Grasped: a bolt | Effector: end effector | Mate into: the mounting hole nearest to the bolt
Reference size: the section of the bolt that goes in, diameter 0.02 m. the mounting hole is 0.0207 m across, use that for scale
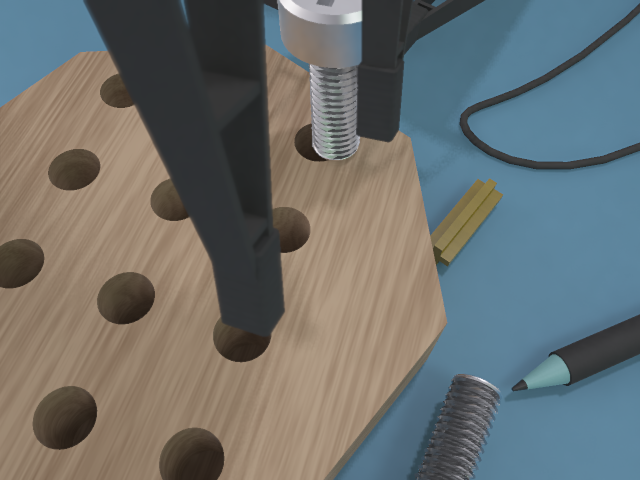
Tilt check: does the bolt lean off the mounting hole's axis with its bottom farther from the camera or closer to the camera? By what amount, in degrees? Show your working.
If it were straight, the bolt would be seen about 38° from end-on
It's seen about 42° from end-on
Its top leans 42 - 38 = 4° farther from the camera, so its bottom points closer to the camera
Answer: 4° closer
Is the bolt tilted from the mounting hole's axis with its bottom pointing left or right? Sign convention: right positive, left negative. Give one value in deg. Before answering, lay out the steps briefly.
Bottom at (336, 144)
50 mm back along its center line: (335, 48)
If it were straight, that would be at (342, 55)
The difference has a component of 7.2 px left
At about 2.85 px/mm, that's 7.2 / 2.85 = 2.5 mm
Its top leans asin(2.5 / 50) = 3° that way, so its bottom points right
Answer: +3
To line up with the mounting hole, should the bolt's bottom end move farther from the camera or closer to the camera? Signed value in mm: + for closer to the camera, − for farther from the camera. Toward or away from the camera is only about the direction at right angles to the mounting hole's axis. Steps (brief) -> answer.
Bottom at (336, 144), mounting hole at (318, 141)
Gap along the axis ≈ 0.9 mm
Pushed straight in, it lands at (336, 145)
Its miss has a component of 2.8 px closer to the camera
Scale that way ≈ 1.9 px/mm
Offset = 2.8 / 1.9 = 1.5 mm
Answer: -1.5
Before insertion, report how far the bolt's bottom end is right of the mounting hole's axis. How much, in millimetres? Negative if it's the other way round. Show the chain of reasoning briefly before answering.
Bottom at (336, 144), mounting hole at (318, 141)
Gap along the axis ≈ 0.9 mm
Pushed straight in, it lands at (336, 145)
Its miss has a component of 17.4 px right
Scale that way ≈ 2.37 px/mm
Offset = 17.4 / 2.37 = 7.3 mm
Answer: +7.3
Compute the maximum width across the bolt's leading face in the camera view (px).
43
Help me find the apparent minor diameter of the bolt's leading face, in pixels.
32
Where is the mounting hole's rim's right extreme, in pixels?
(343, 143)
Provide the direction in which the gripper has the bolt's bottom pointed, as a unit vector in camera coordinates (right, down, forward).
[0.02, 0.55, 0.84]
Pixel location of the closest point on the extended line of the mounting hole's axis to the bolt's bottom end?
(318, 140)
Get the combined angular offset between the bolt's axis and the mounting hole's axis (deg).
5
